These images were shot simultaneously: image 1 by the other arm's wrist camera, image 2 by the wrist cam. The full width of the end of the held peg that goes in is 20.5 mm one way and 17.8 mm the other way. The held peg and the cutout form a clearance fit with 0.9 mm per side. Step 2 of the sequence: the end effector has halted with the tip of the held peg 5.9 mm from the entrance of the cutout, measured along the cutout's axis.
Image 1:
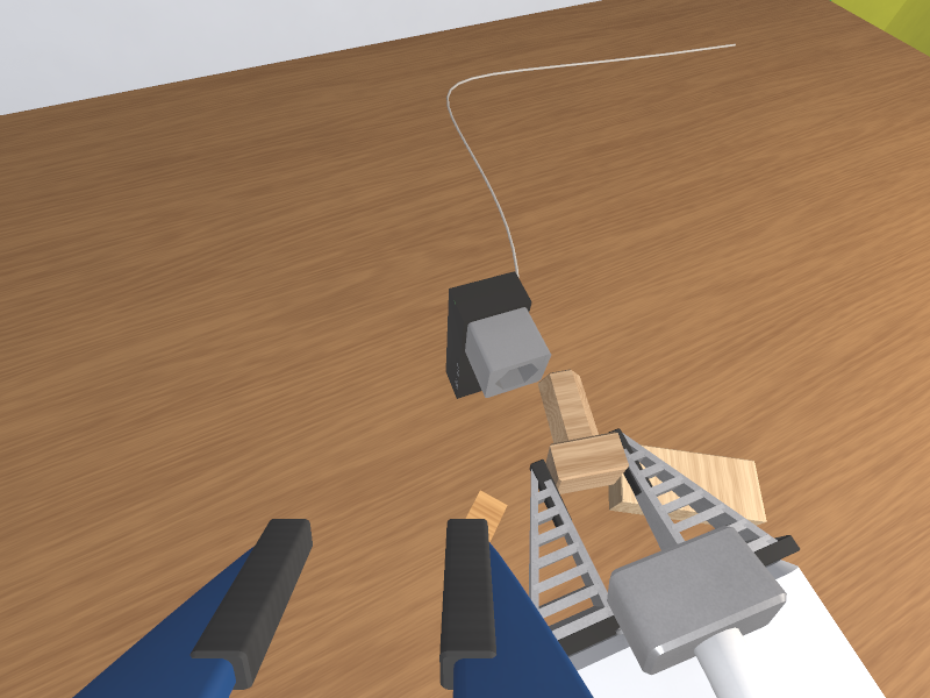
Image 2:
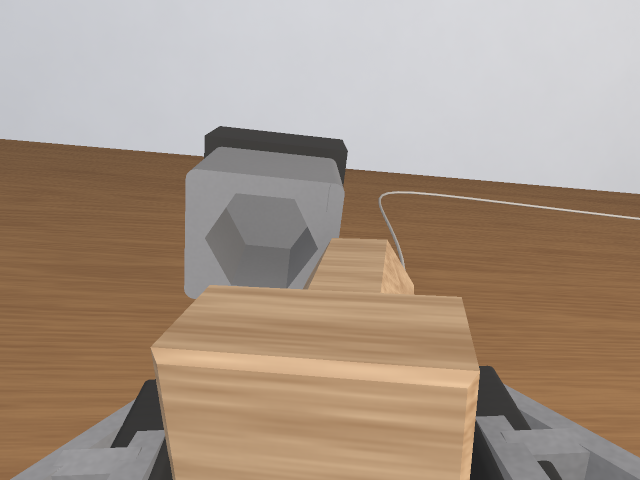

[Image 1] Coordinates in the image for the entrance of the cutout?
[517, 376]

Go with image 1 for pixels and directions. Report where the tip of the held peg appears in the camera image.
[558, 378]

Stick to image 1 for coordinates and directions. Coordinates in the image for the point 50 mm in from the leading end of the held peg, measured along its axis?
[589, 482]

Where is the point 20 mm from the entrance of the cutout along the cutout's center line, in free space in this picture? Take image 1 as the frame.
[535, 414]

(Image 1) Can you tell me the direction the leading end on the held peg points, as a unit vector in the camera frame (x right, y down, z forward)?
[-0.16, -0.85, 0.50]

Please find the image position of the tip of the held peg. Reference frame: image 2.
[359, 280]

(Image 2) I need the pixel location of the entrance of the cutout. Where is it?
[261, 243]

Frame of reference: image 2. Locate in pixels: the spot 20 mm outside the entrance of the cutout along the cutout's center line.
[249, 287]

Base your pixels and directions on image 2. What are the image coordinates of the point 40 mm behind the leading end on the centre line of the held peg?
[326, 423]

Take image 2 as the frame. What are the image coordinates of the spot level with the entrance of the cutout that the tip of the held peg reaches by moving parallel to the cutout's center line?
[356, 268]

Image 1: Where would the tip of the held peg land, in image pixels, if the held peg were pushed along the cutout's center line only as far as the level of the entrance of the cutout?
[552, 368]

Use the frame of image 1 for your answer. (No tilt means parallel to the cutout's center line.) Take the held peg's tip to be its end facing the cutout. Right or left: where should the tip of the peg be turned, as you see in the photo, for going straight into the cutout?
left

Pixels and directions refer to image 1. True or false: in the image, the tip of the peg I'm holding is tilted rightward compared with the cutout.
True

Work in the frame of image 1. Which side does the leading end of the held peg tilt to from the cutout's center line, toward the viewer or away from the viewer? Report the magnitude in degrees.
away, 4 deg

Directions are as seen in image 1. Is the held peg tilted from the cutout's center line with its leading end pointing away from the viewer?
yes

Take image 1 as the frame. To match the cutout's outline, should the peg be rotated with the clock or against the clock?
with

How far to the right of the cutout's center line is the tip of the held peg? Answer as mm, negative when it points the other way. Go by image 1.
16.9

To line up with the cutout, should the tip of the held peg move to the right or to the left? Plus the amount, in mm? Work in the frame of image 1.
left, 16.9 mm

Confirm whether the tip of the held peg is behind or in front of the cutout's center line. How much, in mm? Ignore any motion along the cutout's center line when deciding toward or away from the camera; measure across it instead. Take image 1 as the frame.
behind, 10.6 mm

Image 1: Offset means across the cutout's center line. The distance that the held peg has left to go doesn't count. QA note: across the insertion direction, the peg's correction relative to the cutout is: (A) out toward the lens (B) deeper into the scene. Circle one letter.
A

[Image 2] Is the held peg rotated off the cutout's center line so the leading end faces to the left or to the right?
right

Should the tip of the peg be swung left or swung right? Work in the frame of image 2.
It should be swung left.
